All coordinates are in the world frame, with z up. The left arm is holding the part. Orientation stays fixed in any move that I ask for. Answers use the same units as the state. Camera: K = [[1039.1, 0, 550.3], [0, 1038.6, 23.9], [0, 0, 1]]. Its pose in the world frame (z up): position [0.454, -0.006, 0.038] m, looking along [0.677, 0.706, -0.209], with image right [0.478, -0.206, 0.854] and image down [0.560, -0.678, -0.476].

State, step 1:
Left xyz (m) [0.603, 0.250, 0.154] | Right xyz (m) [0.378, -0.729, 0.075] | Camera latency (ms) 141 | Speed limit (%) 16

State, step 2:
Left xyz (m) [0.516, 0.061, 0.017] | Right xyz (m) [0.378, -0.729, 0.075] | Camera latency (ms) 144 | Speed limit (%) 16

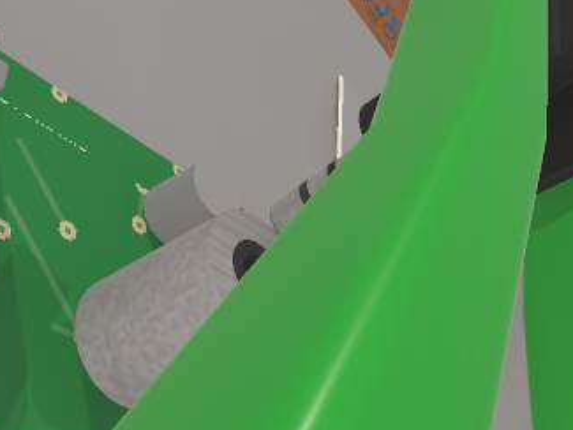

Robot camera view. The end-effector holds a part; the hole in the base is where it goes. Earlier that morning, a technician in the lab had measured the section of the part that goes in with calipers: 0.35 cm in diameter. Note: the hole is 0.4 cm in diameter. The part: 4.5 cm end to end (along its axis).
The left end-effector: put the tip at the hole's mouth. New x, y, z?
[0.515, 0.055, 0.015]
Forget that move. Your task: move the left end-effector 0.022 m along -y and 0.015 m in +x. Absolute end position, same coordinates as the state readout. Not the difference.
[0.531, 0.039, 0.017]
